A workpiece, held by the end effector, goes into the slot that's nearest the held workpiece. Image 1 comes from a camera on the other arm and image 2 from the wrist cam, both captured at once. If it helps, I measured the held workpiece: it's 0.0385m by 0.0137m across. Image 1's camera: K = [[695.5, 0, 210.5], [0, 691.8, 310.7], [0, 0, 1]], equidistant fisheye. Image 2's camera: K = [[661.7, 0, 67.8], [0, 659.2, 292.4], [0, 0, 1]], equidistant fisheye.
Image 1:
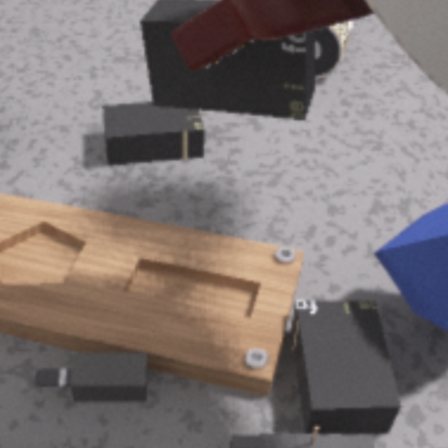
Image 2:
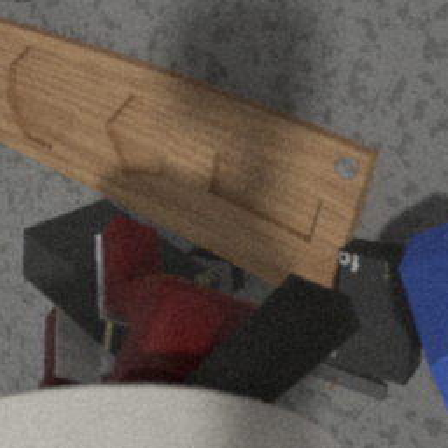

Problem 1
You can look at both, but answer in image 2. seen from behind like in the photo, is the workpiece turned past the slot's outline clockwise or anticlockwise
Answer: clockwise
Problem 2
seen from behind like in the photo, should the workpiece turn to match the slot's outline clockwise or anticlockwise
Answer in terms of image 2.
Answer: anticlockwise
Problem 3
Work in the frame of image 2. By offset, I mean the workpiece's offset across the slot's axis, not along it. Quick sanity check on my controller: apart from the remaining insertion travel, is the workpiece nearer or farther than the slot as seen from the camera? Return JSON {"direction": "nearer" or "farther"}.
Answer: {"direction": "nearer"}
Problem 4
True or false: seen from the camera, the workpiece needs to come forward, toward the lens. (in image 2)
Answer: False
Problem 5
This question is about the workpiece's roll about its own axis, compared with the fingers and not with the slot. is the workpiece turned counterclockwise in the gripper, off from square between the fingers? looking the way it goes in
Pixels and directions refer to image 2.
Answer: yes
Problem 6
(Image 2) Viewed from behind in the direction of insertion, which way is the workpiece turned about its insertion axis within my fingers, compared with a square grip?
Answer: Anticlockwise
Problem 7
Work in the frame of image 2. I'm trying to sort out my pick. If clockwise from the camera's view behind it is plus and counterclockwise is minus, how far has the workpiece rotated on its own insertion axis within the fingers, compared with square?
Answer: -20.1°
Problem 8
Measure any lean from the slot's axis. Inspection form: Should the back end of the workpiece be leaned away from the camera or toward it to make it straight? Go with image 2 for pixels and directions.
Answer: The back end should be leaned 6.1° toward the camera.
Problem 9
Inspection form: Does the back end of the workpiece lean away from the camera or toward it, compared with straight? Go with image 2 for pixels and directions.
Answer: The back end leans 6.1° away from the camera.
